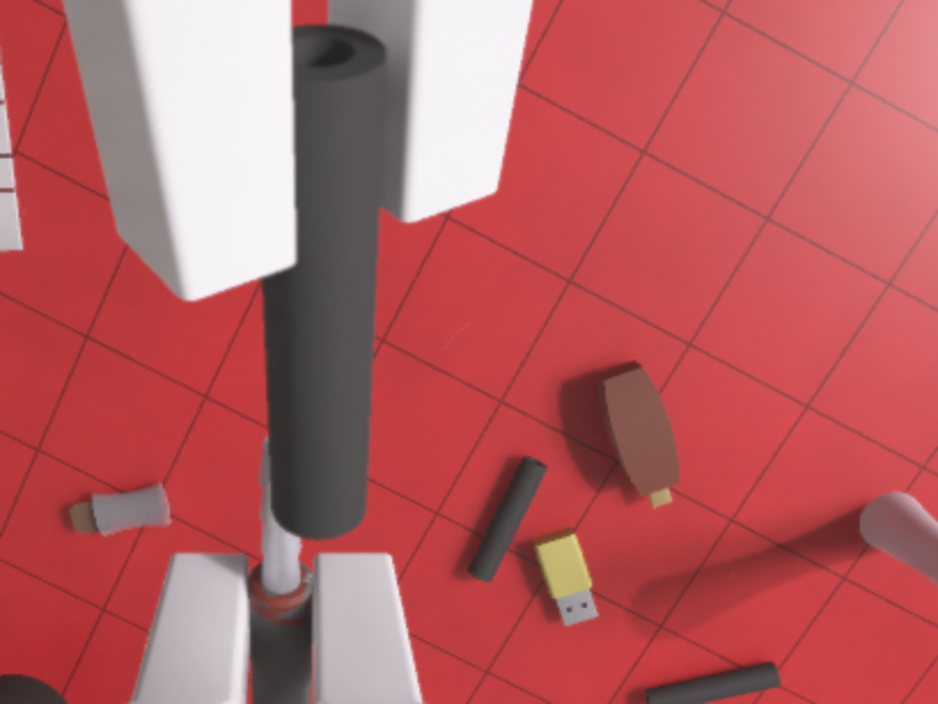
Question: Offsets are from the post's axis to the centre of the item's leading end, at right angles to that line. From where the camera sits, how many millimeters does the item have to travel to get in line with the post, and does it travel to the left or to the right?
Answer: 4.0 mm, to the left

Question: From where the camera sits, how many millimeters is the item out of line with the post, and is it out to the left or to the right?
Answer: 4.0 mm, to the right

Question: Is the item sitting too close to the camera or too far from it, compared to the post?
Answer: Too close

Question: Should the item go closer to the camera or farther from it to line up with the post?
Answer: Farther
